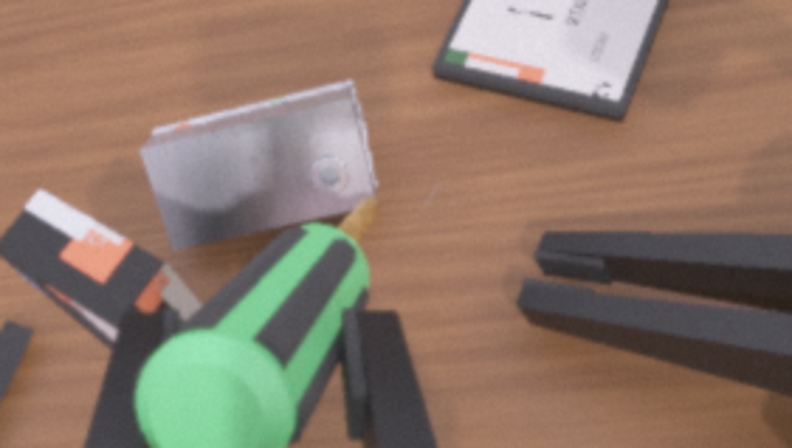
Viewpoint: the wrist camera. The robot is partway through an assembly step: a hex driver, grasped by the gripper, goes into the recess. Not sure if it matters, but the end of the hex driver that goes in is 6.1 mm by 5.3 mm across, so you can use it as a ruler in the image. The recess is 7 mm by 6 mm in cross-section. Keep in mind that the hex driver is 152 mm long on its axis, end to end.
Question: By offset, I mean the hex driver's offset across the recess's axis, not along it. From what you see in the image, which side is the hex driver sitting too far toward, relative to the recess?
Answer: The right
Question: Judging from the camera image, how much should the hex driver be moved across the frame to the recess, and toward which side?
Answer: 12.4 mm toward the left
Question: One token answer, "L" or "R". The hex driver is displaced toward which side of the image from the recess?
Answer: R
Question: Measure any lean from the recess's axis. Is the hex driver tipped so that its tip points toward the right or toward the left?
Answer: Its tip points toward the right.
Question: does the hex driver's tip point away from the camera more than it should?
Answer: yes
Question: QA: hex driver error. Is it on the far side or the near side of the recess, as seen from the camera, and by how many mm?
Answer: Far side, 4.7 mm
